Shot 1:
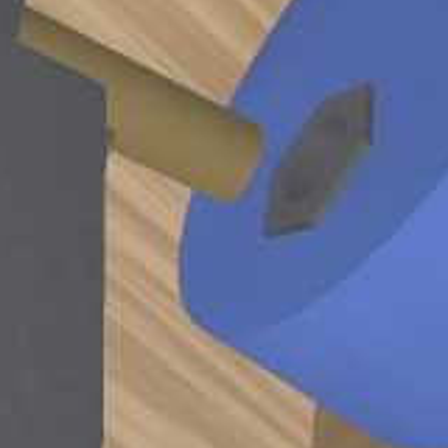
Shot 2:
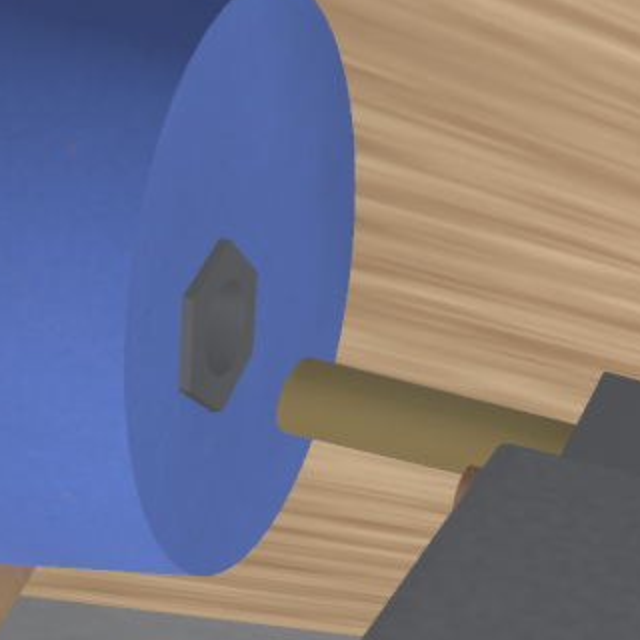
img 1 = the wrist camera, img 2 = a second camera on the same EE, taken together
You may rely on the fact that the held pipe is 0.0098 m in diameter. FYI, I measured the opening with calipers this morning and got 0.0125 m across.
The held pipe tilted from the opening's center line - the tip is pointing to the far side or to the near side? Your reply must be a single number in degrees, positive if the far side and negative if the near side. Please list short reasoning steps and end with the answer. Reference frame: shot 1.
Tip at (237, 162)
10 mm back along its center line: (165, 126)
If it were straight, that would be at (167, 115)
The difference has a component of 3.3 px to the near side
At about 2.23 px/mm, that's 3.3 / 2.23 = 1.5 mm
Its back end leans asin(1.5 / 10) = 9° that way, so its tip points to the far side
Answer: +9
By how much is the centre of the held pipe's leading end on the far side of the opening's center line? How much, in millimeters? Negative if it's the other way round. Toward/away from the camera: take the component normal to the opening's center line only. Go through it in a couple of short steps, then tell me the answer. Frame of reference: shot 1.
Shot 1: tip at (237, 162), opening at (314, 157)
Shot 2: tip at (299, 394), opening at (226, 328)
Let g be the gap along the axis, d the offset away from shot 1's camera, and s the offset downward in shot 1
s ≈ 5.6 mm
In shot 1 it looks 7.1 mm out along the axis: 0.93 g + 0.36 d - 0.01 s = 7.1
In shot 2 it looks 7.0 mm across the axis (down is positive): -0.99 d - 0.15 s = 7.0
Solving: g = 10.8 mm, d = -7.9 mm
Answer: -7.9
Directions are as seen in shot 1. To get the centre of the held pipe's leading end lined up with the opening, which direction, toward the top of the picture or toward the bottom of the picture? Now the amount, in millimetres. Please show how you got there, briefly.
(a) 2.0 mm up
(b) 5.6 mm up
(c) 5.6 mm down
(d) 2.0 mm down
Tip at (237, 162), opening at (314, 157)
Gap along the axis ≈ 10.7 mm
Pushed straight in, it lands at (309, 210)
Its miss has a component of 47.1 px toward the bottom of the picture
Scale that way ≈ 8.43 px/mm
Offset = 47.1 / 8.43 = 5.6 mm
Answer: b
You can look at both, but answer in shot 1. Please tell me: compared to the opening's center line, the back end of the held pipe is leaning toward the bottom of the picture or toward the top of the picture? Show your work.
Tip at (237, 162)
10 mm back along its center line: (165, 126)
If it were straight, that would be at (167, 115)
The difference has a component of 10.1 px toward the bottom of the picture
At about 9.05 px/mm, that's 10.1 / 9.05 = 1.1 mm
Its back end leans asin(1.1 / 10) = 6° that way, so its tip points toward the top of the picture
Answer: Down
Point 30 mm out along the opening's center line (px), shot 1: (118, 22)
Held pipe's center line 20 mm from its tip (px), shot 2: (467, 436)
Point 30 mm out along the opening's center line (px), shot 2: (484, 363)
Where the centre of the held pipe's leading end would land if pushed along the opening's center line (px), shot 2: (195, 382)
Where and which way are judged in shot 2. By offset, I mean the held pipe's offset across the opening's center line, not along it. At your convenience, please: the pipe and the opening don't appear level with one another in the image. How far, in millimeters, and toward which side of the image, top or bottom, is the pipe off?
Toward the bottom, 7.1 mm
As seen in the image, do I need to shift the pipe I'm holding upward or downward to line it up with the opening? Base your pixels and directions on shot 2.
upward
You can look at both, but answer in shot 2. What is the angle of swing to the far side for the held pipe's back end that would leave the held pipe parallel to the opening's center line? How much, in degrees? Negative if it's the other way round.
+7
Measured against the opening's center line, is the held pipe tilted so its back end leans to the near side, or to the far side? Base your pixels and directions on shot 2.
Near side
